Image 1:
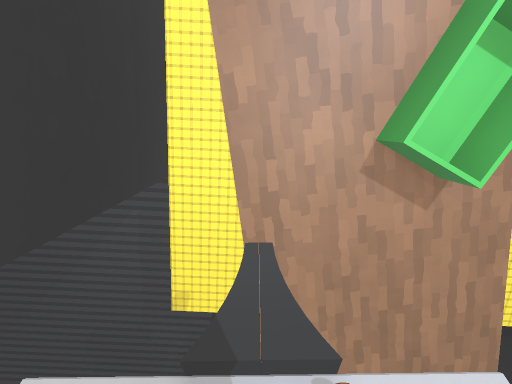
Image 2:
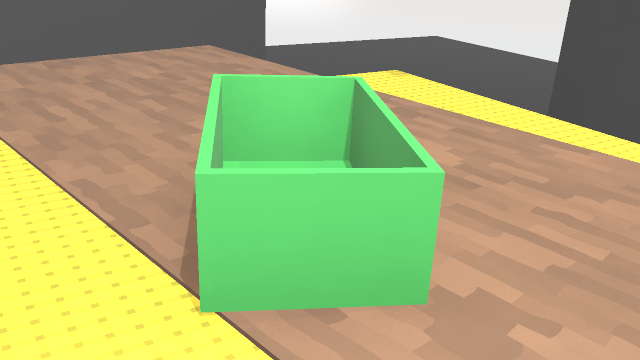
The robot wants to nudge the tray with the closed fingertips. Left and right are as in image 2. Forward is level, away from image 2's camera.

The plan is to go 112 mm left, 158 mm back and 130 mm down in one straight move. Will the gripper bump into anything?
Yes.
